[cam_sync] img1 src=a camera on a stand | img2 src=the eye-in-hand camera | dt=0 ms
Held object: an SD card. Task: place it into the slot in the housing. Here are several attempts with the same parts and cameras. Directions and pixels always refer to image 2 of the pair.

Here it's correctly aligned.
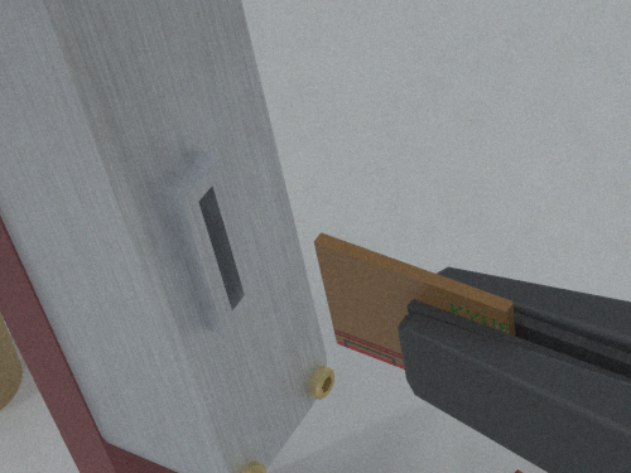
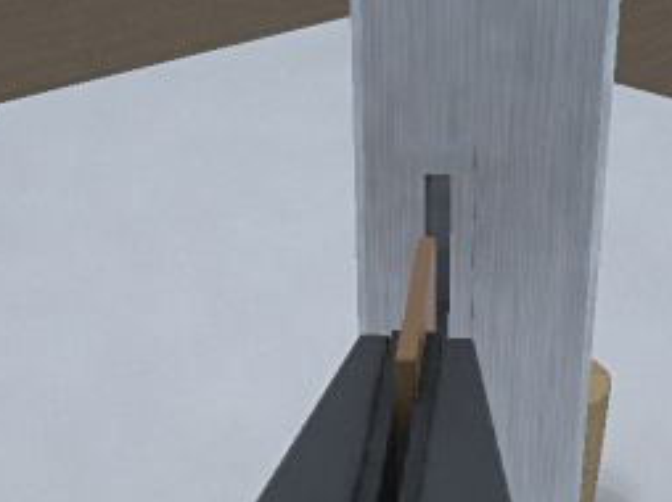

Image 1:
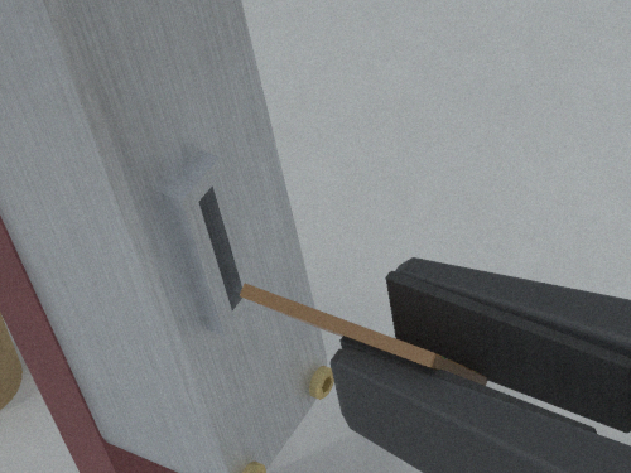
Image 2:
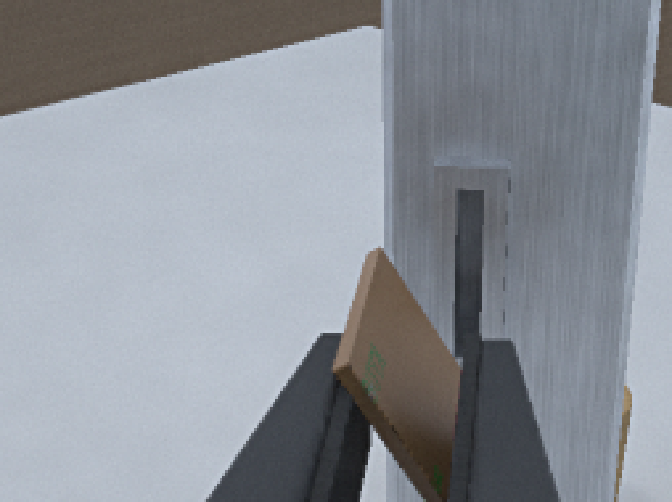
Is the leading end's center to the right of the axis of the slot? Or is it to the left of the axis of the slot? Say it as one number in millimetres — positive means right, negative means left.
-5.2

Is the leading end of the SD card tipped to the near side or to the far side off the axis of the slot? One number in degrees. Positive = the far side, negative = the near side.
0.8

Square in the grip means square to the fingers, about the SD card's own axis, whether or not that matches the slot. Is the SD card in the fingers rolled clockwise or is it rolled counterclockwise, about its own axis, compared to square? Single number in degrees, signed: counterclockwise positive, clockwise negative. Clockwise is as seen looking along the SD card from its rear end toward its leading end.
31.7

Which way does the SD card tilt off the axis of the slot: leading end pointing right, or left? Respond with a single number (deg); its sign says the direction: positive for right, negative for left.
0.2

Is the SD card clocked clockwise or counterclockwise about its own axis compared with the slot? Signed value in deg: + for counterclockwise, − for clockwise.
31.7

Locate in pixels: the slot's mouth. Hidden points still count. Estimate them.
(468,277)

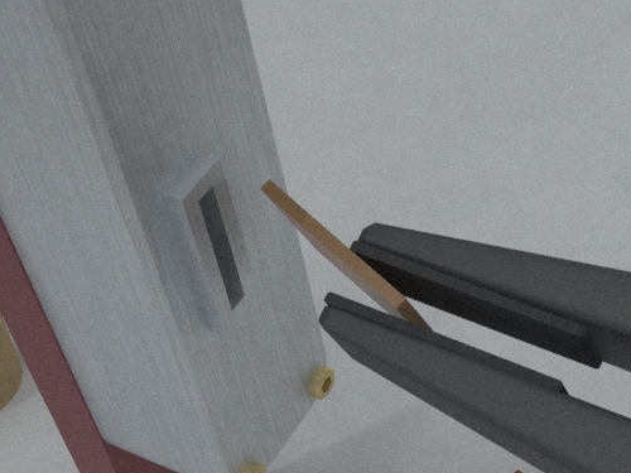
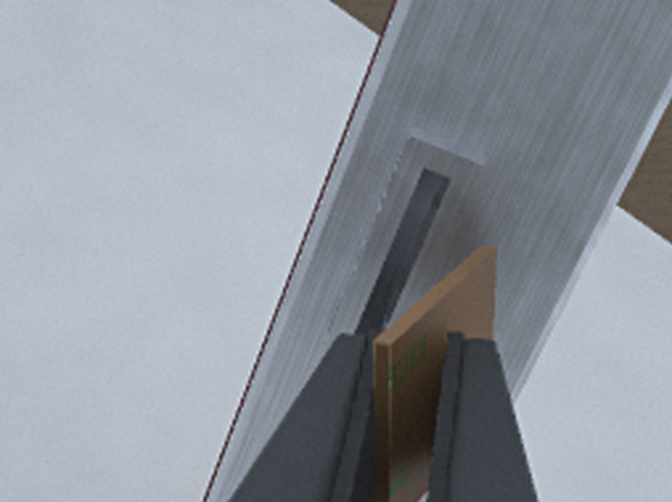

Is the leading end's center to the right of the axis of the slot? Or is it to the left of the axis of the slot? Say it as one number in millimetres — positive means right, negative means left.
12.2

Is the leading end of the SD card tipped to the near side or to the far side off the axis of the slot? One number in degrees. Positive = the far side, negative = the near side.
0.5

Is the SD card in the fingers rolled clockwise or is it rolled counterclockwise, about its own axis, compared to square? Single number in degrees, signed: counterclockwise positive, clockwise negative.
-0.4

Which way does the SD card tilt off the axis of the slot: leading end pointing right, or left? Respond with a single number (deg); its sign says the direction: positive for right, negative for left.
19.7

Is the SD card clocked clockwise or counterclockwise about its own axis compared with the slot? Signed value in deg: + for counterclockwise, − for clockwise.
21.4

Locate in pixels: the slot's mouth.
(400,260)

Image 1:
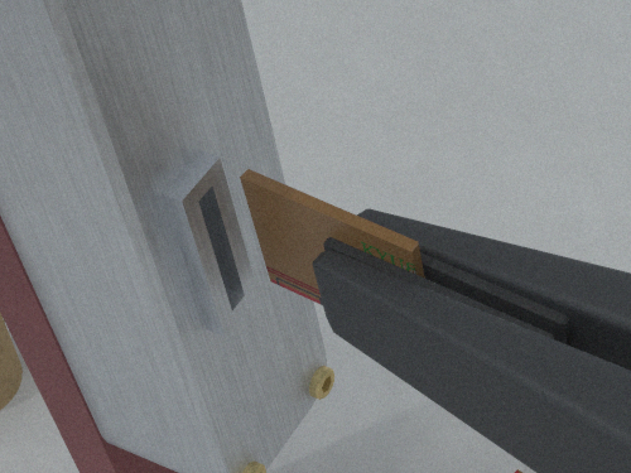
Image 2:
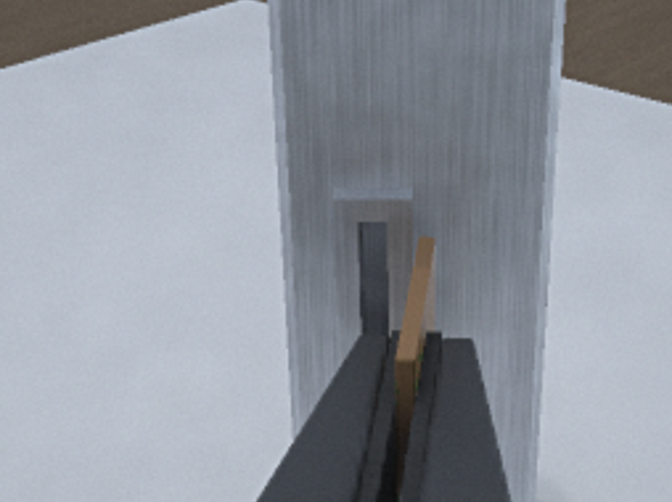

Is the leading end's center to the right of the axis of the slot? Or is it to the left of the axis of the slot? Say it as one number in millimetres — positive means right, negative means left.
6.9

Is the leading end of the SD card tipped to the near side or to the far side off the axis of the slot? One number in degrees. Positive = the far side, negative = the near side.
1.3

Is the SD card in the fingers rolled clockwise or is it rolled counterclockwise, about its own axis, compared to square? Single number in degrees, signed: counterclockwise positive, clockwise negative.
0.0

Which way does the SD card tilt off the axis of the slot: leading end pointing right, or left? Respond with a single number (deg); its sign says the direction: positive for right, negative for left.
5.2

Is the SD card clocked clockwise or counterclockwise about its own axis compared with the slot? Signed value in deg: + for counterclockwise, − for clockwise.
0.0

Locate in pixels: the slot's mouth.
(374,311)

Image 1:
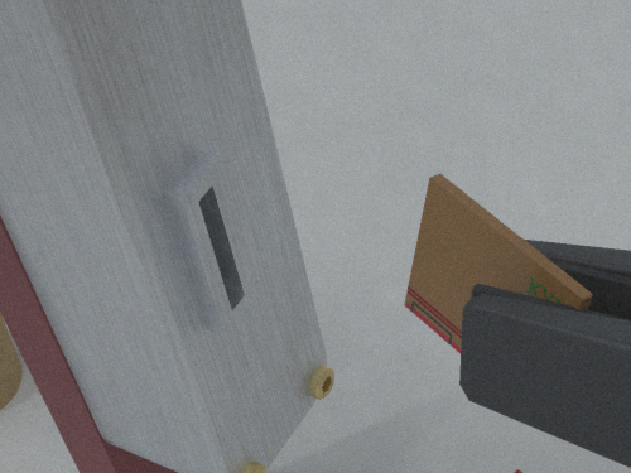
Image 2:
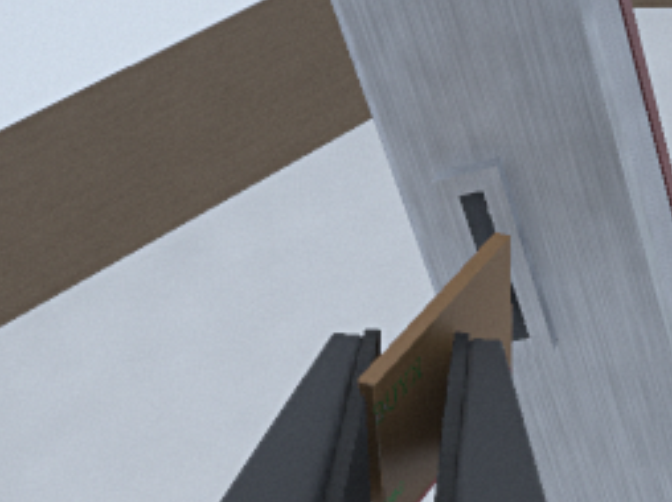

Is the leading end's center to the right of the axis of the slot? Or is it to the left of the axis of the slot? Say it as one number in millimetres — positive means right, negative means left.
3.0

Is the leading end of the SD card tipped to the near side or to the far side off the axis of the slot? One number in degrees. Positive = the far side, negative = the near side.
-11.9

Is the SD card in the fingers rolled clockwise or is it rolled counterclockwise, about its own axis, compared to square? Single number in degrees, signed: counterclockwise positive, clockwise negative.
2.4

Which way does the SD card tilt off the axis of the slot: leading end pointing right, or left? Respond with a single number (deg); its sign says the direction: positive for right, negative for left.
16.9

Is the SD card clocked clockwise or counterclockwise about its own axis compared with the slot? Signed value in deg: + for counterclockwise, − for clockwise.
-18.3

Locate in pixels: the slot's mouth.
(495,269)

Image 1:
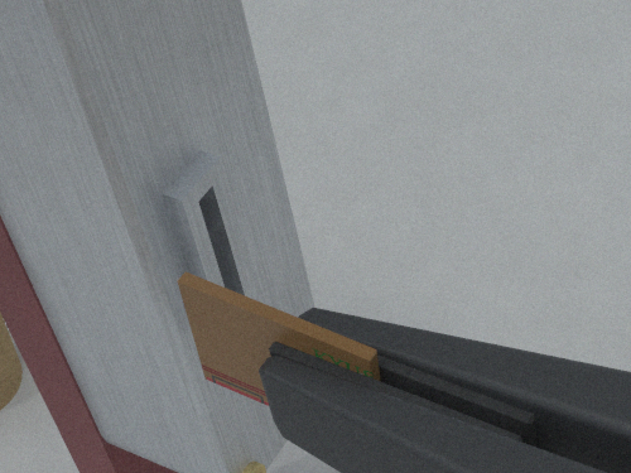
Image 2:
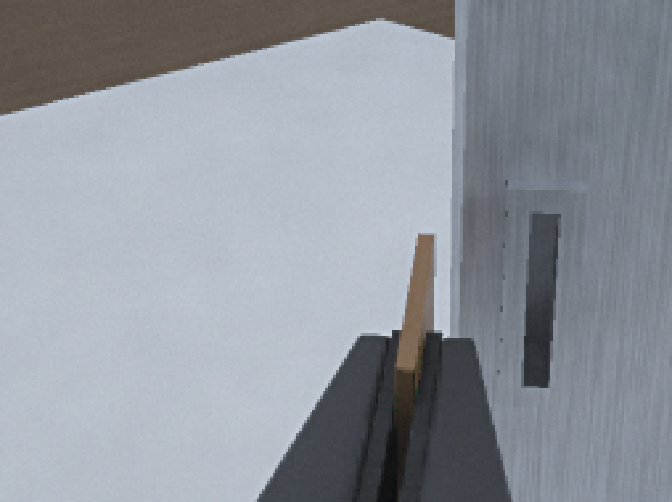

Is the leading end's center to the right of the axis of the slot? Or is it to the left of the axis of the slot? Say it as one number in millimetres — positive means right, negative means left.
-14.7

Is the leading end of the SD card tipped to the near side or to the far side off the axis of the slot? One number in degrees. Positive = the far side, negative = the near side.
-2.9

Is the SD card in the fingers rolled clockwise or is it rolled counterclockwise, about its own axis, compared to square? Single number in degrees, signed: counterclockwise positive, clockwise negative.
0.0

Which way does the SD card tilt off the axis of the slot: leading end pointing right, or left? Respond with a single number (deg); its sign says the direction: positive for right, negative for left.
-0.4

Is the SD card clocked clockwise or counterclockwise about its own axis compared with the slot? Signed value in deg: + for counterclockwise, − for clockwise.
0.1

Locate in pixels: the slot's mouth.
(540,303)
